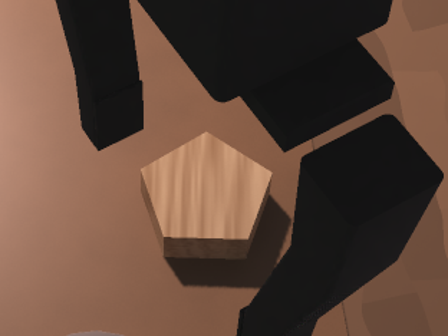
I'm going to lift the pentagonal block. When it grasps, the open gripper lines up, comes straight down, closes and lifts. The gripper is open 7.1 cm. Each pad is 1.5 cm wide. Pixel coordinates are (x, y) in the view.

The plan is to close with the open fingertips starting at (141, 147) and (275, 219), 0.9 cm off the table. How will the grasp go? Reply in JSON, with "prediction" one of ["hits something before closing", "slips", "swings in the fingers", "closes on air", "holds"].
{"prediction": "holds"}
